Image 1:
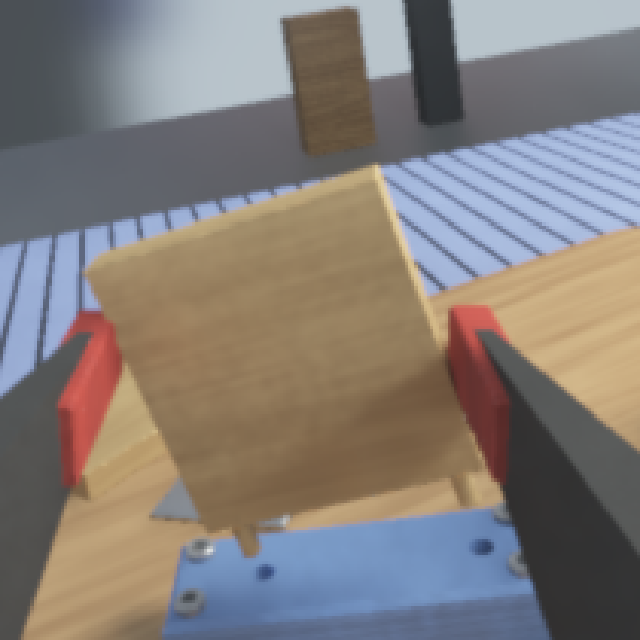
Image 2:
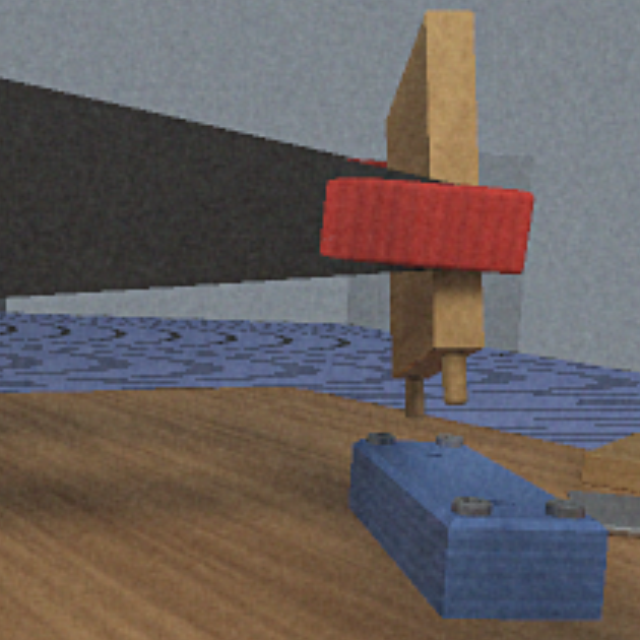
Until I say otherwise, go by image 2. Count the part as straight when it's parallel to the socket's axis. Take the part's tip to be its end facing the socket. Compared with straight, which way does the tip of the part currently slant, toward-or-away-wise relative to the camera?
Toward the camera
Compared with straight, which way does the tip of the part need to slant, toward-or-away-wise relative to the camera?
Away from the camera
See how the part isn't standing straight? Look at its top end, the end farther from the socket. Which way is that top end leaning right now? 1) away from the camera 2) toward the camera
1
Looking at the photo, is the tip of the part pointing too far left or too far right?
It's pointing too far right.
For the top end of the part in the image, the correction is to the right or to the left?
right
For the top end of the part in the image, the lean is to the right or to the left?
left
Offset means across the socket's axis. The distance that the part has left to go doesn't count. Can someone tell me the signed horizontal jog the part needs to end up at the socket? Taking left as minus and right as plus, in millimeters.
+6.4 mm
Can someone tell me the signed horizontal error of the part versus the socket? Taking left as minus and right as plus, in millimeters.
-6.4 mm
